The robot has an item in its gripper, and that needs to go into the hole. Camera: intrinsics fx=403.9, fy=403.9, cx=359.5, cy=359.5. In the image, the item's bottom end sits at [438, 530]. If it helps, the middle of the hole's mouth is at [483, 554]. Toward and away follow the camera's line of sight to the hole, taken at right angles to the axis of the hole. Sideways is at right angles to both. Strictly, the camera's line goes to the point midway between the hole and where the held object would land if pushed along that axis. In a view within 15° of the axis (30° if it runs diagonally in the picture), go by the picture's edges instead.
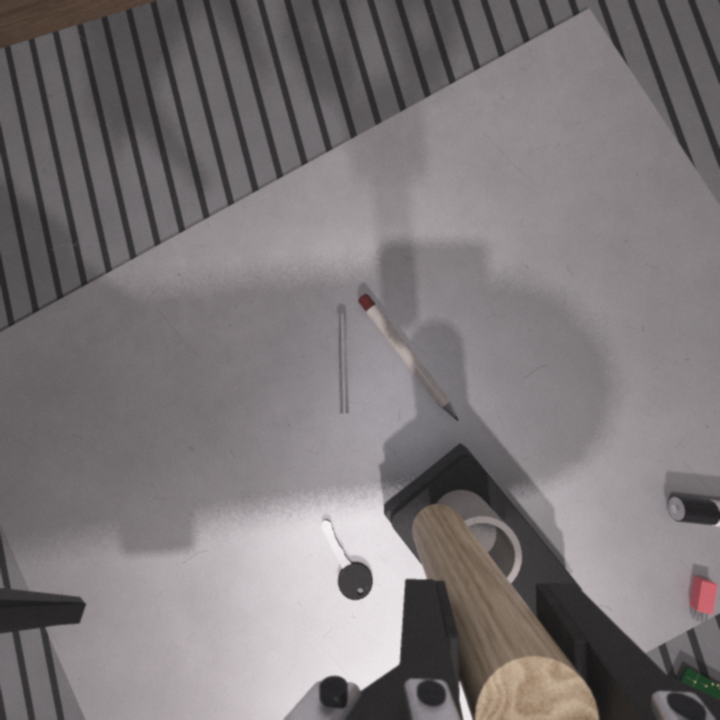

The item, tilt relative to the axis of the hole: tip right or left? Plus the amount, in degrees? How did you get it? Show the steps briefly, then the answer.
Tip at [438, 530]
50 mm back along its center line: [469, 590]
If it were straight, that would be at [463, 590]
The difference has a component of 5.3 px right
At about 3.42 px/mm, that's 5.3 / 3.42 = 1.5 mm
Its rear end leans asin(1.5 / 50) = 2° that way, so its tip points left
=> 2 deg left

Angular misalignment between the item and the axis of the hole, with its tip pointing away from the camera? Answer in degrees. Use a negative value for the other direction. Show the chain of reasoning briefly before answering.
If it were straight, the item would be seen about 20° from end-on
It's seen about 21° from end-on
Its rear end leans 21 - 20 = 1° away from the camera, so its tip points towards the camera
=> -1

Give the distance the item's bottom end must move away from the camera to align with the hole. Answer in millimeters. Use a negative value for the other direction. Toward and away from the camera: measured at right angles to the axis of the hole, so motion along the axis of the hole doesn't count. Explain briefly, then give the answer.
Tip at [438, 530], hole at [483, 554]
Gap along the axis ≈ 6.8 mm
Pushed straight in, it lands at [436, 525]
Its miss has a component of 48.2 px towards the camera
Scale that way ≈ 2.42 px/mm
Offset = 48.2 / 2.42 = 19.9 mm
=> 19.9

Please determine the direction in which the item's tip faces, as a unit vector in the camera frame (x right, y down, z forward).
[0.01, 0.07, 1.00]

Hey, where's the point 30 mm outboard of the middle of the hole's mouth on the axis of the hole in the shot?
[505, 589]

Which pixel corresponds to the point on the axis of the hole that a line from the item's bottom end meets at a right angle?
[487, 561]
